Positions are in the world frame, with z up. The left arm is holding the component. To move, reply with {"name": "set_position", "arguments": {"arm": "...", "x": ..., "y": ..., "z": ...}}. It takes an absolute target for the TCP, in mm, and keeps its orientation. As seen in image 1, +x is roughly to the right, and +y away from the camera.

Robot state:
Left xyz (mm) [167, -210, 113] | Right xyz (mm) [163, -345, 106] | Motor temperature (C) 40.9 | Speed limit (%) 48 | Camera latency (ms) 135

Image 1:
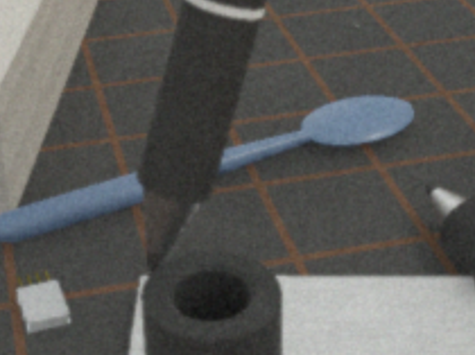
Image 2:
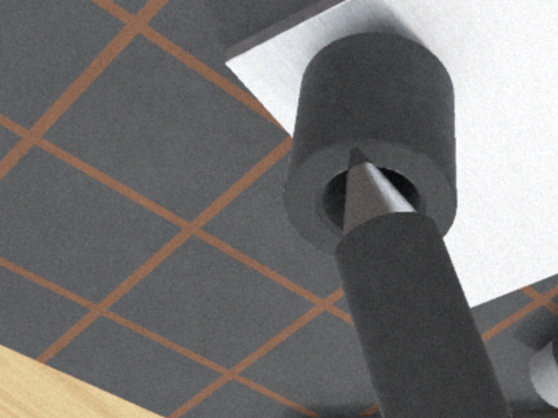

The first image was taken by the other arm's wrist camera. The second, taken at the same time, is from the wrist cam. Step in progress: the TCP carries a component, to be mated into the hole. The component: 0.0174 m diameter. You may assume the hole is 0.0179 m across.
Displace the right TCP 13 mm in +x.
{"name": "set_position", "arguments": {"arm": "right", "x": 176, "y": -345, "z": 106}}
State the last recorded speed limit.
48%
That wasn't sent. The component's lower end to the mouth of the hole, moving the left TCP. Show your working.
Now at [167, -210, 113]
Move by [14, -6, -2]
x: 167 + 14 = 181
y: -210 - 6 = -216
z: 113 - 2 = 111
=> {"name": "set_position", "arguments": {"arm": "left", "x": 181, "y": -216, "z": 111}}
